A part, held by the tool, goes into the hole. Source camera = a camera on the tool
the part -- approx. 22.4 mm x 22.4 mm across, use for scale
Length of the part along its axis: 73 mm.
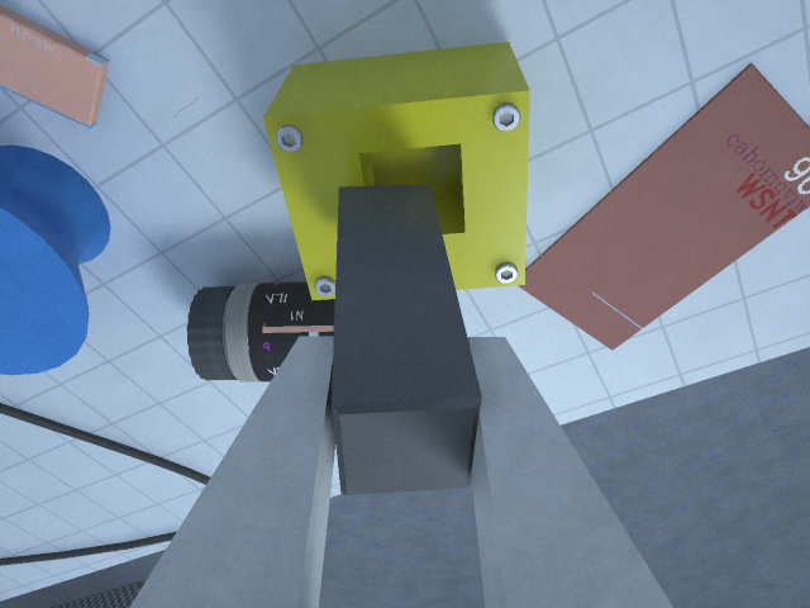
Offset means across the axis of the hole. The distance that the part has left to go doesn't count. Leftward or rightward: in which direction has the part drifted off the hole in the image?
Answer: Leftward
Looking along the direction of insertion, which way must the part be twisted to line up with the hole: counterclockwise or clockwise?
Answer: counterclockwise
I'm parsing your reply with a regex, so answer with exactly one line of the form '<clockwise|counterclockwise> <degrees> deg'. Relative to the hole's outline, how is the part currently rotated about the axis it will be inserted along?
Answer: clockwise 7 deg
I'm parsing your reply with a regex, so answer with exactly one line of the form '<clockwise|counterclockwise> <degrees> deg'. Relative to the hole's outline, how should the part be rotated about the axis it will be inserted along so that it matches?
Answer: counterclockwise 7 deg
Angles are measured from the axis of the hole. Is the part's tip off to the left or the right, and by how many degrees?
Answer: The left, 6°
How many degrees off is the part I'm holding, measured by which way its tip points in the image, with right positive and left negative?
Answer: -6°
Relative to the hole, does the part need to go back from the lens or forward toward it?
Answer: Forward toward the lens, 5.1 mm.
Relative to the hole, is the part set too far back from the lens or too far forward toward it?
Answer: Too far back from the lens, 5.1 mm.
